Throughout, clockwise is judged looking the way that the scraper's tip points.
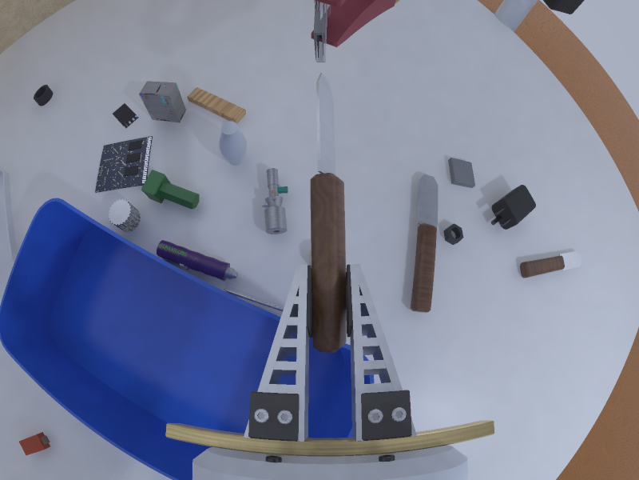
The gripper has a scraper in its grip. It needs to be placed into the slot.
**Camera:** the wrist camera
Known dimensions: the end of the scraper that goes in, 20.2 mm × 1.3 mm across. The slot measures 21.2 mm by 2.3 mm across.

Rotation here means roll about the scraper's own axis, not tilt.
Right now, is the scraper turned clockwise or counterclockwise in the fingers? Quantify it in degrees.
Counterclockwise, 20 degrees

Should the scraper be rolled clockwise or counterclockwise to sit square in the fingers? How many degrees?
Clockwise, 20 degrees
